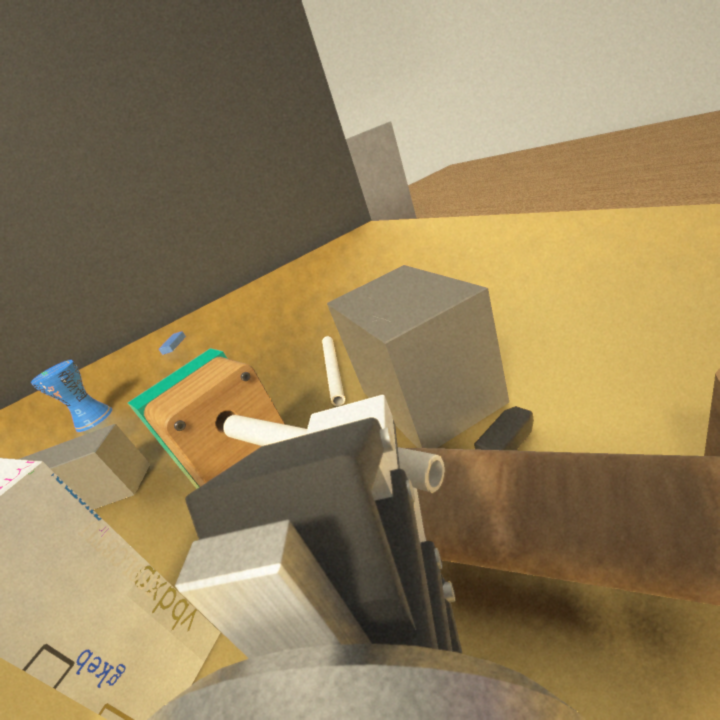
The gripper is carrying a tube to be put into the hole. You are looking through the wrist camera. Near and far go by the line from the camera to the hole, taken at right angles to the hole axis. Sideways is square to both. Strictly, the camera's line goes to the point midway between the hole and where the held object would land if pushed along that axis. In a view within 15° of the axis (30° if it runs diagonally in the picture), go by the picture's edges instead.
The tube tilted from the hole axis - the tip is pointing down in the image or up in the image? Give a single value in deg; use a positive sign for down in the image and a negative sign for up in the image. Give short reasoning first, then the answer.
Tip at (234, 426)
50 mm back along its center line: (315, 445)
If it were straight, that would be at (308, 464)
The difference has a component of 20.3 px up in the image
At about 3.21 px/mm, that's 20.3 / 3.21 = 6.3 mm
Its tail end leans asin(6.3 / 50) = 7° that way, so its tip points down in the image
Final answer: 7

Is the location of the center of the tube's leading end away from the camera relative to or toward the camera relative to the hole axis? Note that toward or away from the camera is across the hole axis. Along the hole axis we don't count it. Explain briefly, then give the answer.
Tip at (234, 426), hole at (226, 421)
Gap along the axis ≈ 10.8 mm
Pushed straight in, it lands at (222, 420)
Its miss has a component of 4.5 px toward the camera
Scale that way ≈ 2.05 px/mm
Offset = 4.5 / 2.05 = 2.2 mm
Final answer: Toward

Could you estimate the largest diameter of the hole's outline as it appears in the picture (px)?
23 px

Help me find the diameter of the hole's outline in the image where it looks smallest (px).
19 px

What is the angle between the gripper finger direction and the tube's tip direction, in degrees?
55°

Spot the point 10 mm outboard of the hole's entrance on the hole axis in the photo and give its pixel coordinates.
(238, 427)

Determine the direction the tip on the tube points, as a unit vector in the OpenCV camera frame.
[-0.75, -0.01, 0.67]

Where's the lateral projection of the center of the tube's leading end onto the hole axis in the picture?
(238, 427)
